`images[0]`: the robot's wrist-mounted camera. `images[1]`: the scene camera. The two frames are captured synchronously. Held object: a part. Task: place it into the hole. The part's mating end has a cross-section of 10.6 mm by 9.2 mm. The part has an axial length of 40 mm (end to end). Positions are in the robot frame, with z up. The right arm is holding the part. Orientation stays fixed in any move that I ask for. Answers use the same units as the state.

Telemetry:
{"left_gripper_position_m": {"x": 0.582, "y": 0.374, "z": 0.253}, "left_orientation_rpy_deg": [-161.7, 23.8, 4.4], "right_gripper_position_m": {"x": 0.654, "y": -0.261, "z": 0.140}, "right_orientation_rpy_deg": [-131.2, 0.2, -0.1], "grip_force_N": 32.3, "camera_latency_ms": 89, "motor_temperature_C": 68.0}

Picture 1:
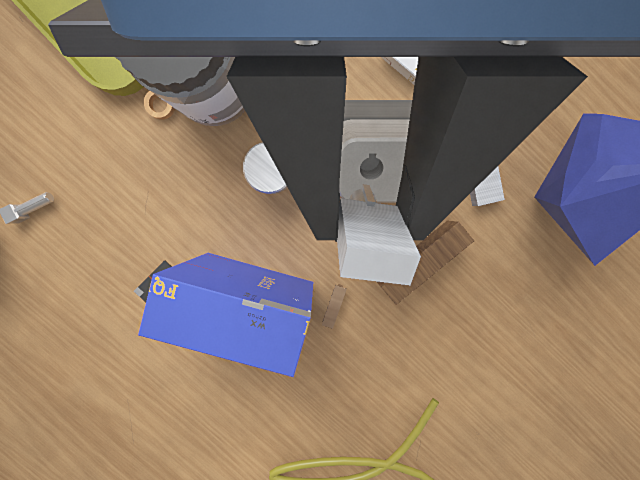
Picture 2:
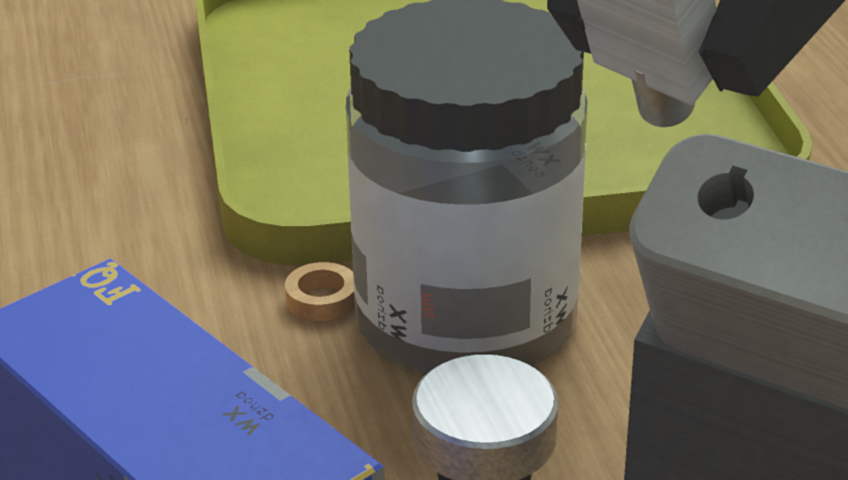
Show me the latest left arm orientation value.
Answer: [-161.7, 23.8, 4.4]
